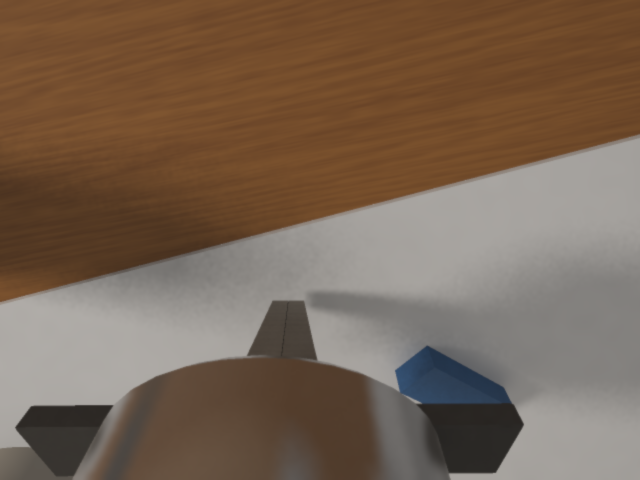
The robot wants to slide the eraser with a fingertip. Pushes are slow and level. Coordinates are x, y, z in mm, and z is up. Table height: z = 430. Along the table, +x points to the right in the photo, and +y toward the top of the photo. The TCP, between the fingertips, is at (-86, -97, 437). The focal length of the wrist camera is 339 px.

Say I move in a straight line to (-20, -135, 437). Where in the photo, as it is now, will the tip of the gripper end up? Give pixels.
(446, 372)

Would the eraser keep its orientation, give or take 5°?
No.

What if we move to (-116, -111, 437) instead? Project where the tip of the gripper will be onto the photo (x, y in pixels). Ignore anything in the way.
(215, 335)

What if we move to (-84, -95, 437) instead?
(296, 304)

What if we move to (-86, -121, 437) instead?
(291, 352)

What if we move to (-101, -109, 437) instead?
(254, 332)
